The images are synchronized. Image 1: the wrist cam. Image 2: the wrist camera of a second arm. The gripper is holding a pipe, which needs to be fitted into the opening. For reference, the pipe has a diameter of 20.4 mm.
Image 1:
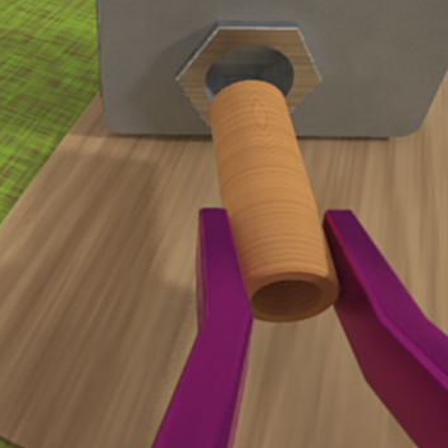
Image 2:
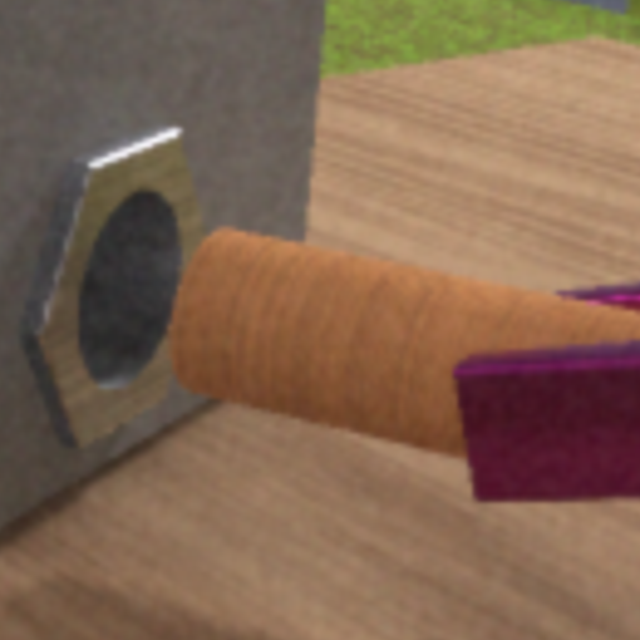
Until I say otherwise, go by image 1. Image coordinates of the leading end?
[247, 109]

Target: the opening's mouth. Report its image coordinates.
[249, 81]

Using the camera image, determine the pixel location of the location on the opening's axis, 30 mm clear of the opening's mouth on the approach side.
[266, 157]

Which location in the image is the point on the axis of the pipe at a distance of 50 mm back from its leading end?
[282, 276]

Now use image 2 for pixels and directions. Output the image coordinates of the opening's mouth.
[131, 290]

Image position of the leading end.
[211, 311]

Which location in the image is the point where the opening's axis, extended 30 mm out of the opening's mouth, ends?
[346, 338]

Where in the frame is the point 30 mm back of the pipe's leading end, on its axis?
[438, 362]

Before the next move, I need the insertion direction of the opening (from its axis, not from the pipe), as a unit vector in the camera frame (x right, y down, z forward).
[-0.83, -0.27, 0.49]

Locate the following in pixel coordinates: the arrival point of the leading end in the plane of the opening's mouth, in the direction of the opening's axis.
[121, 291]

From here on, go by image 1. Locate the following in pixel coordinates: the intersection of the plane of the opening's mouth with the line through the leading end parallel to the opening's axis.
[240, 79]

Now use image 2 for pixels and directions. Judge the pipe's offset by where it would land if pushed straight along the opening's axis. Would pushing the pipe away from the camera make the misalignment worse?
No

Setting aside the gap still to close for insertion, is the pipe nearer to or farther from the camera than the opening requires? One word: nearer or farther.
nearer
